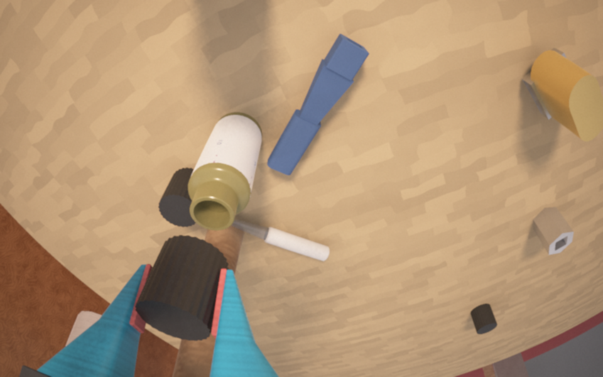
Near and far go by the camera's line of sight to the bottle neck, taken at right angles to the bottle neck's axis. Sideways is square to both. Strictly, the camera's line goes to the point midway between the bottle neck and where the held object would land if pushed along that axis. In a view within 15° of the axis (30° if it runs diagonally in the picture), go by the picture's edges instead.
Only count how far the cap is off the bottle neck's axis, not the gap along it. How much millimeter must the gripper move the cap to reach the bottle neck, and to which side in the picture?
1.3 mm to the right
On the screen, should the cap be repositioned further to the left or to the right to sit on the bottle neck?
It should be repositioned further to the right.
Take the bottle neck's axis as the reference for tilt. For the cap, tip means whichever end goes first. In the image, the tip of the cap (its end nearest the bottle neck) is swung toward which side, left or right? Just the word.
right
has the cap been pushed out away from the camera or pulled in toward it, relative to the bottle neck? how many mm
pushed out away from the camera, 4.8 mm
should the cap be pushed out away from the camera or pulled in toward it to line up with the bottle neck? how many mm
pulled in toward the camera, 4.8 mm
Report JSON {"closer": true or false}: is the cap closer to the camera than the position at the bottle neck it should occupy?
{"closer": false}
